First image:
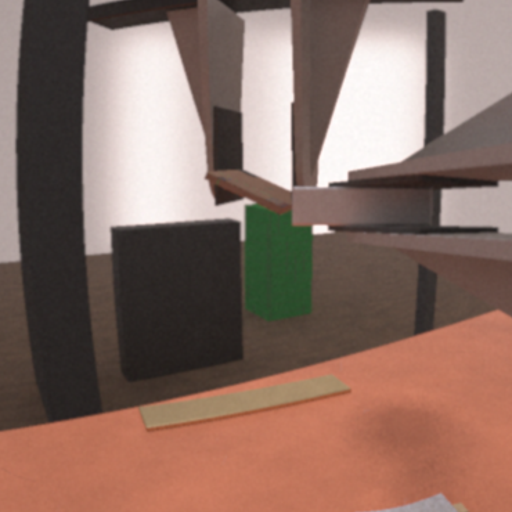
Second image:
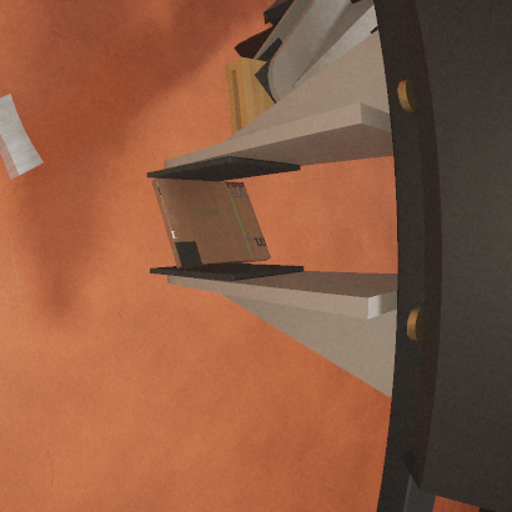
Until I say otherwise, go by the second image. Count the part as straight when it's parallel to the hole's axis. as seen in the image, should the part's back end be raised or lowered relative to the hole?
it should be lowered.
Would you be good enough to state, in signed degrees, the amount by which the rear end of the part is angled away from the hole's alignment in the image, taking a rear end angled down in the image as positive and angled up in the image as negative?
-4°
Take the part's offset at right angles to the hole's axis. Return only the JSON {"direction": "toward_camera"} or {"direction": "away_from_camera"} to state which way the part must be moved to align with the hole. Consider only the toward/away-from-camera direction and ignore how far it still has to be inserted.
{"direction": "away_from_camera"}
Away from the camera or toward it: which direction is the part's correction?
Away from the camera.
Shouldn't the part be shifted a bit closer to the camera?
No
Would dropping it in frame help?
No
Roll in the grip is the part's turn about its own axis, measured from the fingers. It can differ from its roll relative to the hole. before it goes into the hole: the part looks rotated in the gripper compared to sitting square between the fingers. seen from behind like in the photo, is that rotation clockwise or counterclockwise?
counterclockwise
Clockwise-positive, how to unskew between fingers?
+24°
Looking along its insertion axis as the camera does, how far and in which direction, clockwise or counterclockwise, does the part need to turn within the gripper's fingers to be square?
It needs to turn 24° clockwise in the fingers.
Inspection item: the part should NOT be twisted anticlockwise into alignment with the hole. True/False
True
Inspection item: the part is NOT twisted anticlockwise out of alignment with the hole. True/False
False
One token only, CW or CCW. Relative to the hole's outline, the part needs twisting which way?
CW
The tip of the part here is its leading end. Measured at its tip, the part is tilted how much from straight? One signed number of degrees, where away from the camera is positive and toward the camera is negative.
+6°
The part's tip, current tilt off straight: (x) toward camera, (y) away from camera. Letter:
y
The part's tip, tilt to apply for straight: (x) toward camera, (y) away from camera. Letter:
x
